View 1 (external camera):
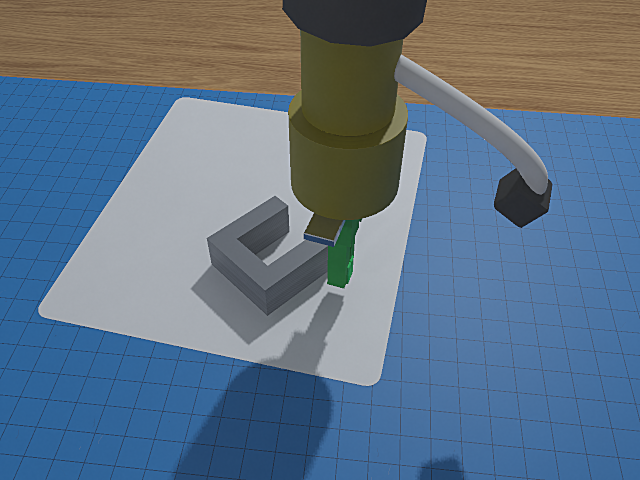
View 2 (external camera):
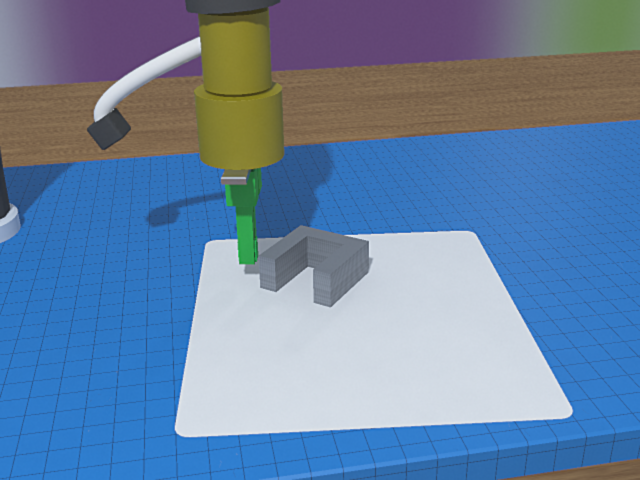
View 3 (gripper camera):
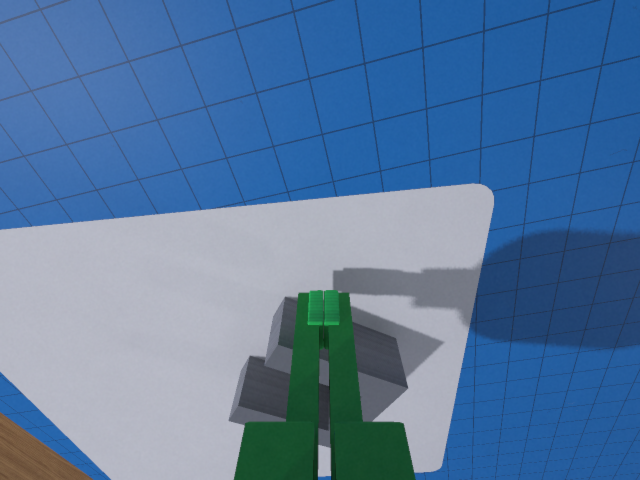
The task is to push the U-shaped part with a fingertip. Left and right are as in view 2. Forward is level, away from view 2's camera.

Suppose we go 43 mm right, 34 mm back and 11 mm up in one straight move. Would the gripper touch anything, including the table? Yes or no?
Yes
